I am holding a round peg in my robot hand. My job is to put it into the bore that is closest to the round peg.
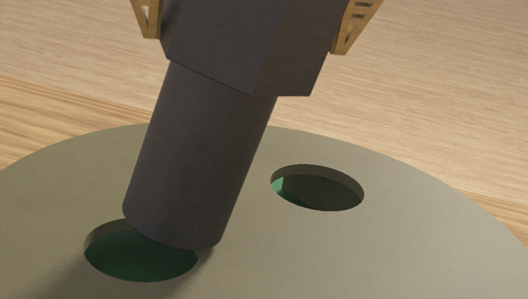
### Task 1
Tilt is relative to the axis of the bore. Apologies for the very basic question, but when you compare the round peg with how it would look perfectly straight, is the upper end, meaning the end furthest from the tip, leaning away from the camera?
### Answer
Yes
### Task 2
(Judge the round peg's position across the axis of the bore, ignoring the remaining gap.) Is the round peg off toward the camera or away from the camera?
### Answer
away from the camera
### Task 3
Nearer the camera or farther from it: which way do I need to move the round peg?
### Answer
Nearer the camera.
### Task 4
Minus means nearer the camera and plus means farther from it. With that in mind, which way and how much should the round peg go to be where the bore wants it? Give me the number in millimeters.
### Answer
-6.5 mm
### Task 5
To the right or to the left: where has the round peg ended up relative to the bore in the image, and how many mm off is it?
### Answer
To the right, 7.6 mm
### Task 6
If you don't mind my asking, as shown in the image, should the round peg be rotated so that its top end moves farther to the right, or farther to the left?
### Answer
Its top end should move 13° farther to the left.
